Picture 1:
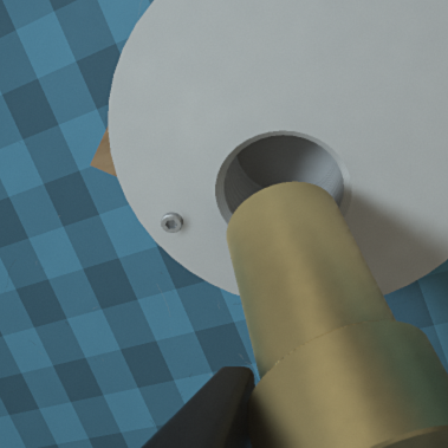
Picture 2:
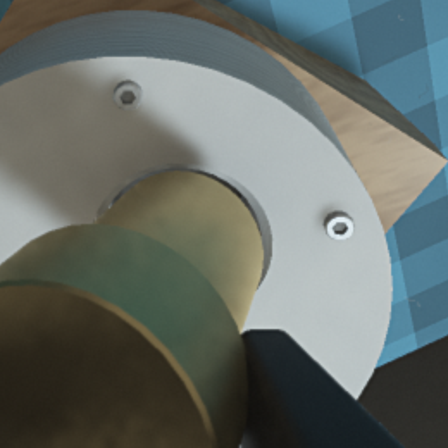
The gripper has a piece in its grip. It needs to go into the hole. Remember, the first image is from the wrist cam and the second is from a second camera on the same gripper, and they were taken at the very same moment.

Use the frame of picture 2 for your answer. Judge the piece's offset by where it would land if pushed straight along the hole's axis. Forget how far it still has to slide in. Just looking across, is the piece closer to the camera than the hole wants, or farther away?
closer
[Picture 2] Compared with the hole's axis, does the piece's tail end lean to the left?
yes
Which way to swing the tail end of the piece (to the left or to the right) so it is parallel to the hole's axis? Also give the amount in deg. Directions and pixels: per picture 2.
14° right
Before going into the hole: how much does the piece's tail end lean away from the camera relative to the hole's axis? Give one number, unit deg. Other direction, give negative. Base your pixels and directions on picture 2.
-13
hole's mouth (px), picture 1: (284,193)
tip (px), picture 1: (284,227)
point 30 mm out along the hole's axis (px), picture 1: (281,259)
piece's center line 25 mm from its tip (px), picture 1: (312,302)
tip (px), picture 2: (183,248)
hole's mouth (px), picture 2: (180,245)
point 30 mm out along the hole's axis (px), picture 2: (185,345)
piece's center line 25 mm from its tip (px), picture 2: (148,300)
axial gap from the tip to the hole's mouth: 0.0090 m
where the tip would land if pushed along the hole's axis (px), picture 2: (182,223)
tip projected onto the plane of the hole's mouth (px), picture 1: (285,209)
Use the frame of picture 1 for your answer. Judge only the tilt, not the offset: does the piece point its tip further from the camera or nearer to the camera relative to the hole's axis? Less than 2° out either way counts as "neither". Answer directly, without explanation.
nearer
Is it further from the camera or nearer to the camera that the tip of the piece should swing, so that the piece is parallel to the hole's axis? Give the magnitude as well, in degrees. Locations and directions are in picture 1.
10° further
